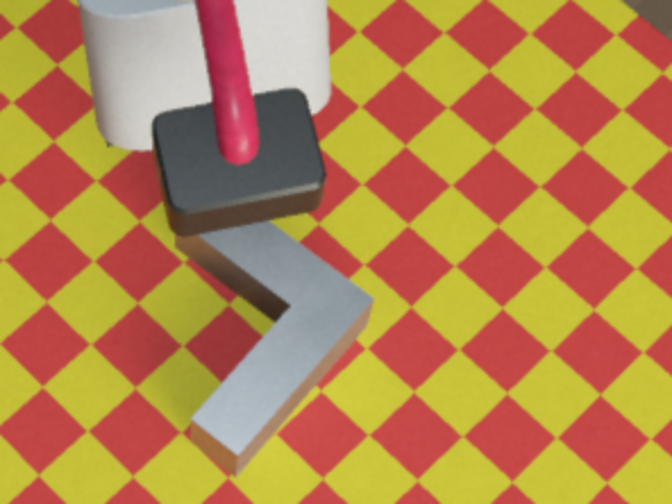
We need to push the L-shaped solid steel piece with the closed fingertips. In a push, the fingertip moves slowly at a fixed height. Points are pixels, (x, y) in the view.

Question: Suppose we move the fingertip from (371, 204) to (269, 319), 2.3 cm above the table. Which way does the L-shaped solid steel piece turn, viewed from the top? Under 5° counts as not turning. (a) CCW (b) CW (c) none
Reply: c
